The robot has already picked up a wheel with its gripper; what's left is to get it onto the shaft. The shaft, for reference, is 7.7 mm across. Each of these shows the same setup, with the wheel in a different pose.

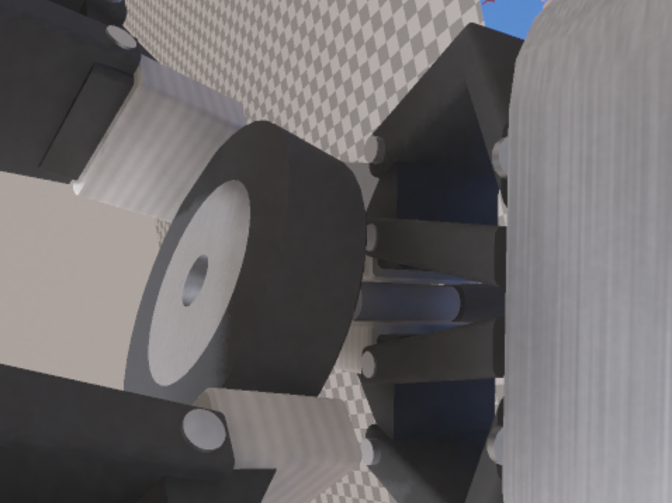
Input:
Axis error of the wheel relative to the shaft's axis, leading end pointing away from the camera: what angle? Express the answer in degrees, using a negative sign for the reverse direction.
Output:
2

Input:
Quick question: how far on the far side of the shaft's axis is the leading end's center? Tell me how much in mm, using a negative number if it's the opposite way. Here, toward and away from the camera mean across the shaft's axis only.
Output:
-5.3

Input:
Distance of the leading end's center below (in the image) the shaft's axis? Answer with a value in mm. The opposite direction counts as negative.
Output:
1.5
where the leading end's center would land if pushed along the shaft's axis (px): x=366, y=309

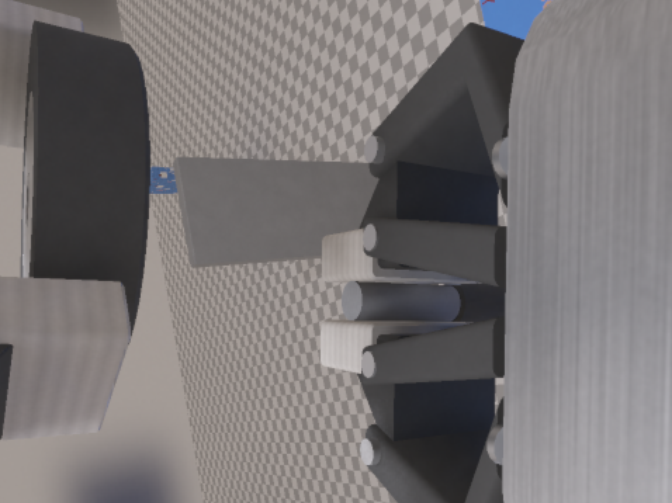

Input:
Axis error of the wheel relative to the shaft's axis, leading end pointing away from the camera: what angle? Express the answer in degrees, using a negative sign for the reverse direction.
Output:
-2

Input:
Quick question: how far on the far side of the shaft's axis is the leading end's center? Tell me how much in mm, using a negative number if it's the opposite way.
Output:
13.7

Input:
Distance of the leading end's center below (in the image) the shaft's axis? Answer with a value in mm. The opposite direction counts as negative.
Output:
-13.6
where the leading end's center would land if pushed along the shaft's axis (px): x=322, y=230

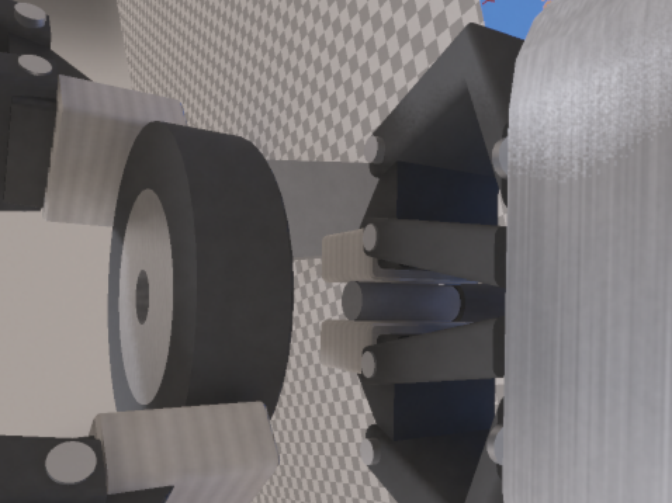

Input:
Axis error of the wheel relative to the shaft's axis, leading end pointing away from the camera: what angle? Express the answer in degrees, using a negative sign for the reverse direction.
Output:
0

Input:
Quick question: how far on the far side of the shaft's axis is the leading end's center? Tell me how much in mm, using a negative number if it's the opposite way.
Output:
0.0

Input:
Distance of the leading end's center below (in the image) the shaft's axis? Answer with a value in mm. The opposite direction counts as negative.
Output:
0.4
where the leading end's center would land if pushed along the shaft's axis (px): x=351, y=302

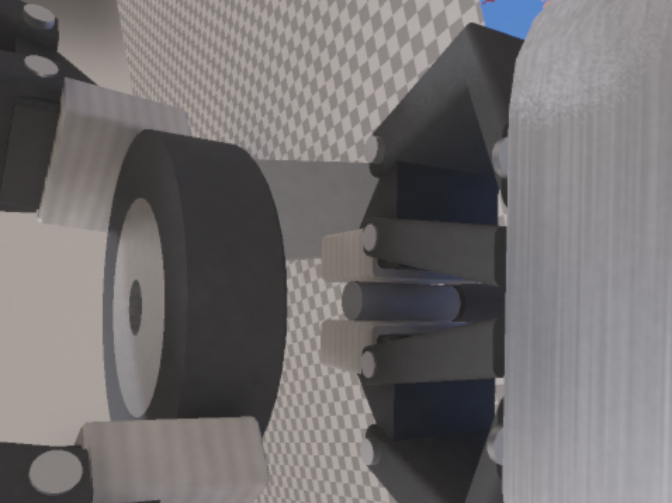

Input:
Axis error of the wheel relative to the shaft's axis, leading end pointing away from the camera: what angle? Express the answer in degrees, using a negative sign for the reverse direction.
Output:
0

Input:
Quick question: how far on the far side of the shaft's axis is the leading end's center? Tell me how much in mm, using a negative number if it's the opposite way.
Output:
-0.9

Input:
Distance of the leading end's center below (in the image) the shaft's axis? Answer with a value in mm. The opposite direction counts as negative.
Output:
2.1
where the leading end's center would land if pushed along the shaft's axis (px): x=353, y=311

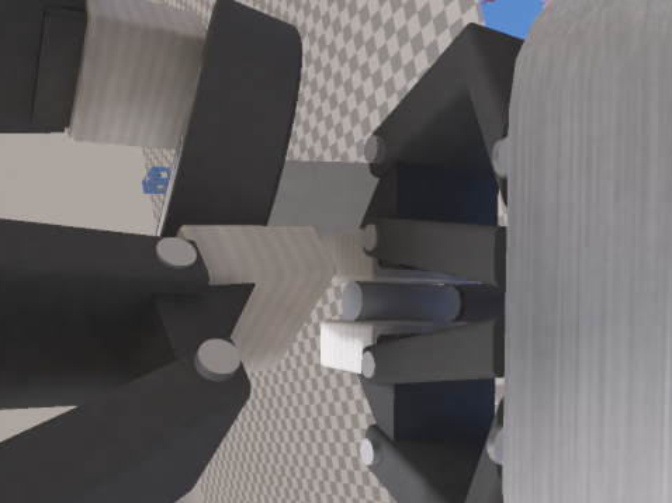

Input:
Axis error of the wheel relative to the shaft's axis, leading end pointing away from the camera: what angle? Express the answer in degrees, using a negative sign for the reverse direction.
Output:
-13

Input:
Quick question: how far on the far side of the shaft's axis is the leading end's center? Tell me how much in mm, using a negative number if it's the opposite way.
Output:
7.1

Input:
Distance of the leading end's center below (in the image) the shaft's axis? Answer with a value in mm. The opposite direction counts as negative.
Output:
-20.8
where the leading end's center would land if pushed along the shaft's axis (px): x=341, y=193

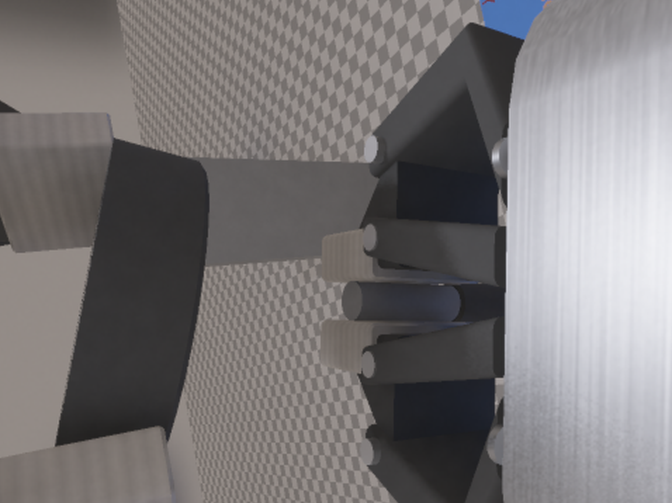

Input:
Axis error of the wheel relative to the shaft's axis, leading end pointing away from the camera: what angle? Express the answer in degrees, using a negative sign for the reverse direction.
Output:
-8

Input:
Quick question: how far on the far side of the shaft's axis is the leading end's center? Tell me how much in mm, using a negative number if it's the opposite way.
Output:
4.4

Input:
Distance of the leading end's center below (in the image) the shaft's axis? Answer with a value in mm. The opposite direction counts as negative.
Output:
4.2
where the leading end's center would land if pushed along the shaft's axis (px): x=339, y=322

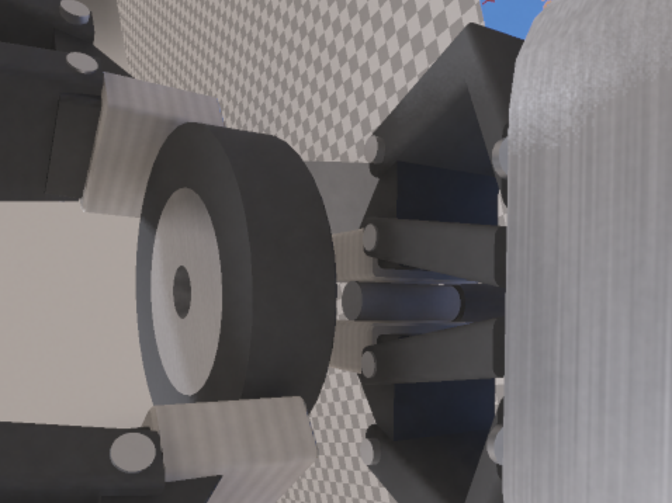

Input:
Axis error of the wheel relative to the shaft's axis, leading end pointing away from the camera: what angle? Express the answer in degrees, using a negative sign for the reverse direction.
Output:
3

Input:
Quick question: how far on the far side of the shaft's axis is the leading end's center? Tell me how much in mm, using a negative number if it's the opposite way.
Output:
0.9

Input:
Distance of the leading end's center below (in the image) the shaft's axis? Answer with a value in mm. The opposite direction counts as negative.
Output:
-1.1
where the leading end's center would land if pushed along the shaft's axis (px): x=349, y=295

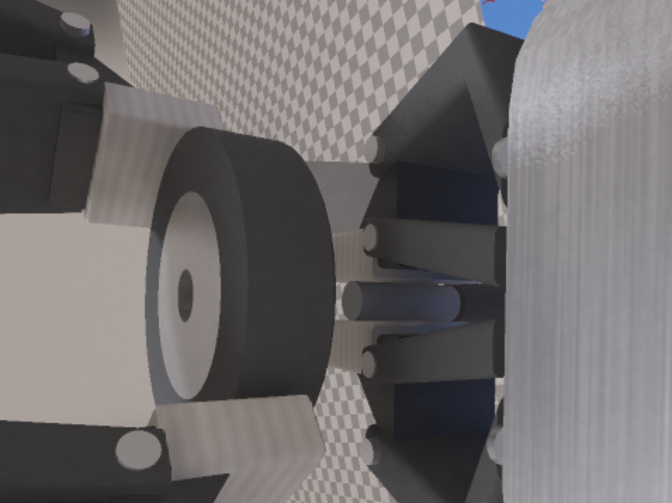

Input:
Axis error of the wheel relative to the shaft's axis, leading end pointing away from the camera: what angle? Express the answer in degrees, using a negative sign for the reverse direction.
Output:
0

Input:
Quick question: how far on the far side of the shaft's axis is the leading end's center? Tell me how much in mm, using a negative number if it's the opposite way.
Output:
0.0

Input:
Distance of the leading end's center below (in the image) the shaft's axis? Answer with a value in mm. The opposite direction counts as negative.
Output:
0.0
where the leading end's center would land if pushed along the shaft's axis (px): x=351, y=300
